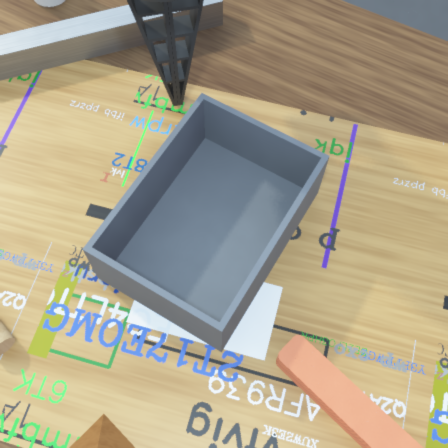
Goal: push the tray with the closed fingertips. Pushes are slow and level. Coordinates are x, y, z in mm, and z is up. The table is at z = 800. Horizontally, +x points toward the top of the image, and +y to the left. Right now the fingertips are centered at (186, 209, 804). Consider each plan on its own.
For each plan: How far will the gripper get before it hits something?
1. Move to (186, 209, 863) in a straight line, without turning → All the way
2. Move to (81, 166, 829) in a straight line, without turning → About 28 mm
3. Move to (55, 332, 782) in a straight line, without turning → About 37 mm
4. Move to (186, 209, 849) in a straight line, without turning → All the way
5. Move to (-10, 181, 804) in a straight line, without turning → About 31 mm
